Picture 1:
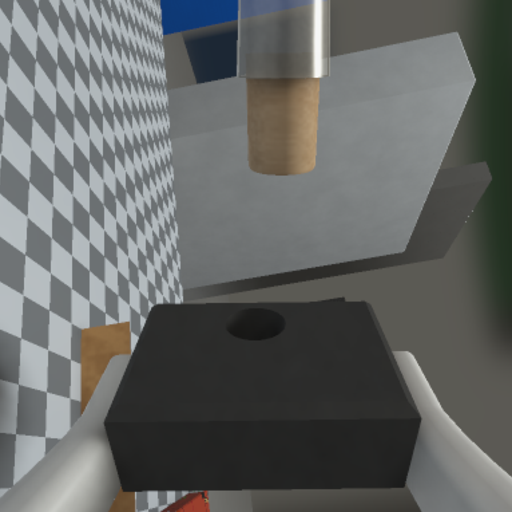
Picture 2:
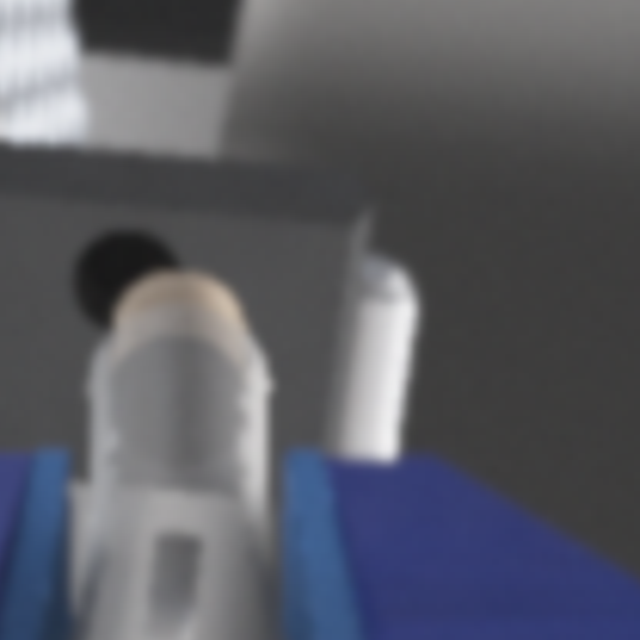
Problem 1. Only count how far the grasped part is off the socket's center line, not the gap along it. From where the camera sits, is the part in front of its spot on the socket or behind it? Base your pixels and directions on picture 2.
in front
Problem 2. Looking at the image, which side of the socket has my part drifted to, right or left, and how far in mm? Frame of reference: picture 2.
Right, 5 mm
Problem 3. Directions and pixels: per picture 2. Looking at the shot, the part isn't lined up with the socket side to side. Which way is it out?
Right
